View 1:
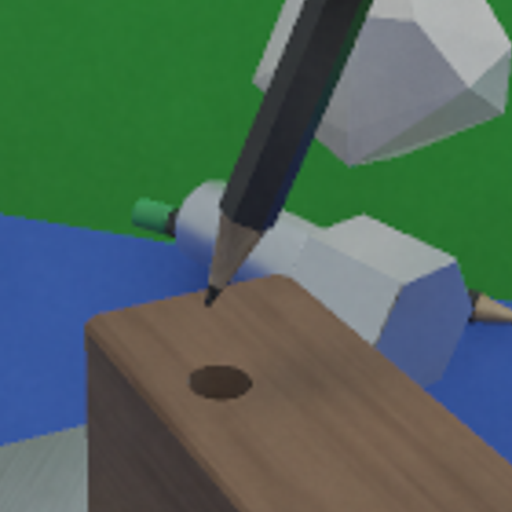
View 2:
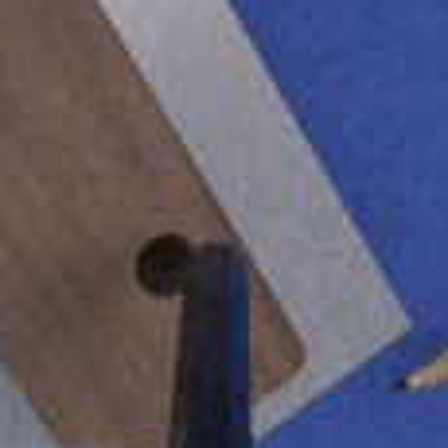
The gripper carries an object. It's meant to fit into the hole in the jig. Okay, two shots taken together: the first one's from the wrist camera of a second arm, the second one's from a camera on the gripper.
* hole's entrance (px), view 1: (219, 382)
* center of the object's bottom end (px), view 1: (207, 305)
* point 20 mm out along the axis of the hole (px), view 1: (223, 276)
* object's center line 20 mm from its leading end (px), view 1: (256, 193)
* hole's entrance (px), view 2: (167, 266)
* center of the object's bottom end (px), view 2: (217, 239)
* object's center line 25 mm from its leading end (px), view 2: (215, 290)
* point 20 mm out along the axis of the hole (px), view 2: (205, 297)
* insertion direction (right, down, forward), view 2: [-0.32, -0.14, 0.93]
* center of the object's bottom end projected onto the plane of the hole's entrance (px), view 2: (179, 212)
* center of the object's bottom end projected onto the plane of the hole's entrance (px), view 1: (203, 411)
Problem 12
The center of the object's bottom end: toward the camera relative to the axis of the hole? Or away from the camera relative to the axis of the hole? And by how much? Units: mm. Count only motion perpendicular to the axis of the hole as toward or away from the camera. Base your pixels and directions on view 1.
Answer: toward, 8.9 mm
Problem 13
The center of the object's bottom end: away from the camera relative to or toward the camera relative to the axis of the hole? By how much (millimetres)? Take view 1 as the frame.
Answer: toward, 8.9 mm
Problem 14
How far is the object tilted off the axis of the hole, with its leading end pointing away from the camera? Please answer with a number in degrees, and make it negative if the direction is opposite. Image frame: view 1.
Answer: -2.2
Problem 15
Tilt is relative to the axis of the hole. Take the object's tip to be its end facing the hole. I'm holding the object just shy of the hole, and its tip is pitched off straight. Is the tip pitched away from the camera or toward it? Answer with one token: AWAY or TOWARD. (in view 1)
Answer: TOWARD
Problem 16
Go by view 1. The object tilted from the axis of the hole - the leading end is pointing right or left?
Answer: left
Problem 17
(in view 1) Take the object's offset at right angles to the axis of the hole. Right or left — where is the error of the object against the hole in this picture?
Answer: Left
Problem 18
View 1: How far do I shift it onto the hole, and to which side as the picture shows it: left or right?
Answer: 2.4 mm to the right
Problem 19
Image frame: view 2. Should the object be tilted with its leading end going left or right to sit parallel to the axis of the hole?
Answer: left
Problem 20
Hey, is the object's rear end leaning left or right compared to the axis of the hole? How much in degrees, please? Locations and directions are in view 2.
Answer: left, 19.5 degrees
